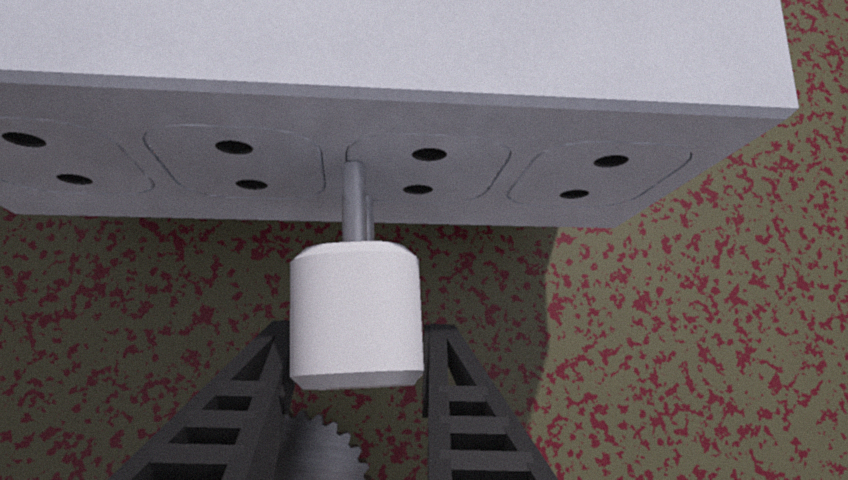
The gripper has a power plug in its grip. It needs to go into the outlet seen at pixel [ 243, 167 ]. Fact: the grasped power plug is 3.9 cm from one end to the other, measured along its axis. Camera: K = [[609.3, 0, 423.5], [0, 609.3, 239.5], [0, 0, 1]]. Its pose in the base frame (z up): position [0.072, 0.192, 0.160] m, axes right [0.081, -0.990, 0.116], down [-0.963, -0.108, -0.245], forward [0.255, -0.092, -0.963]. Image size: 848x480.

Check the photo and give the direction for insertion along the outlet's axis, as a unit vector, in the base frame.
[1.00, 0.09, 0.00]
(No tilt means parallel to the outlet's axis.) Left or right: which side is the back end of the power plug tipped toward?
Right
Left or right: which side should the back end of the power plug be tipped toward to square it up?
Left
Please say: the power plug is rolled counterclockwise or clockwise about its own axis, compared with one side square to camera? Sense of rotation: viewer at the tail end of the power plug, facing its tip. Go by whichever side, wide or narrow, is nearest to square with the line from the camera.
Counterclockwise
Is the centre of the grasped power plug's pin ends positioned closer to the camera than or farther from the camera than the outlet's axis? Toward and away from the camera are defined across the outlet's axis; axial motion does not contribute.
Farther
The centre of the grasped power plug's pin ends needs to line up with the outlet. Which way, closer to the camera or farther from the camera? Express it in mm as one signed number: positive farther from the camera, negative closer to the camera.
-2.6
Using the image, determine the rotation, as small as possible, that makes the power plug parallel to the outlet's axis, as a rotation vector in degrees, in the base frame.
[0, 0, -2]
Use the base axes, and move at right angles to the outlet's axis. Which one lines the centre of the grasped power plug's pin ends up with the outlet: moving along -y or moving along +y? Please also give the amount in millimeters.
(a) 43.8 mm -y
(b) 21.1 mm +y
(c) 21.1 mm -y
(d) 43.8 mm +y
b
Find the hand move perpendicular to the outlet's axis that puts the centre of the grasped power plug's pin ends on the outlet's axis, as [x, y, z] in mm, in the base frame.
[-1.9, 21.1, 4.5]
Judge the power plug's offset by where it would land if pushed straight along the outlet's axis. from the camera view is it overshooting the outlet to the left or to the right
to the right
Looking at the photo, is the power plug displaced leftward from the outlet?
No
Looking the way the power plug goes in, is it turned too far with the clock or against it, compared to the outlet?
Against it
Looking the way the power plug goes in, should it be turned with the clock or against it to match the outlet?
With it
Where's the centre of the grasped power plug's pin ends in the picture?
[358, 180]
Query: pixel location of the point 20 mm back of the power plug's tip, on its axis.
[360, 281]
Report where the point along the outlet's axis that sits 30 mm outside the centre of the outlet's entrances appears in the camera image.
[232, 330]
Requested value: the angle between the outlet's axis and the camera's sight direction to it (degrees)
70
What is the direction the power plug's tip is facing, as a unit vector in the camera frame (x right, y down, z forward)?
[-0.05, -0.97, 0.24]
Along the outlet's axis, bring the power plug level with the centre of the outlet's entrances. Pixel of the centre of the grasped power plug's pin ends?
[358, 179]
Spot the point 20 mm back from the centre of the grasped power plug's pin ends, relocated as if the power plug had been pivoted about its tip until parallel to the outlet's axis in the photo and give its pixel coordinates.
[356, 281]
